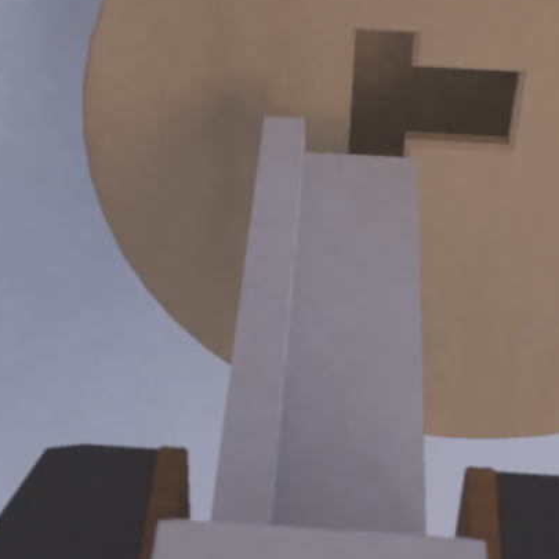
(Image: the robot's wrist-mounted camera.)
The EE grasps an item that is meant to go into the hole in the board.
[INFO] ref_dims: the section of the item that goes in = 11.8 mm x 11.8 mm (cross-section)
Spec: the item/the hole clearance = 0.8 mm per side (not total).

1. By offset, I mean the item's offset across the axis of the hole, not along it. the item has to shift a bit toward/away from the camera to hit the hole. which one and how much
toward, 1.6 mm
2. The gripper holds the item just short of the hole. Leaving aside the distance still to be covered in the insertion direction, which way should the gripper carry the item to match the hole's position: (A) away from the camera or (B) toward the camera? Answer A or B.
B
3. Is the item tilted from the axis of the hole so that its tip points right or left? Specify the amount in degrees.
0°
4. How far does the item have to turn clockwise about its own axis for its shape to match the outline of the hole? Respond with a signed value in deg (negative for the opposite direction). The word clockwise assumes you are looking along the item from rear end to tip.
0
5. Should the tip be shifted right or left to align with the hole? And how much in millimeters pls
Right, 7.5 mm
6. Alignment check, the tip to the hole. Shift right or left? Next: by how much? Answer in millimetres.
Right, 7.5 mm
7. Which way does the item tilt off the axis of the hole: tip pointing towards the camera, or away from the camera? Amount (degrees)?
Away, 1°
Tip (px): (338, 183)
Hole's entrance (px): (432, 107)
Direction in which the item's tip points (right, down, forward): [0.07, -0.61, 0.79]
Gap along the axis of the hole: 8.4 mm
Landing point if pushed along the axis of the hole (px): (341, 123)
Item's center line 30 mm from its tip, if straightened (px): (320, 473)
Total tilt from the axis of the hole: 1°
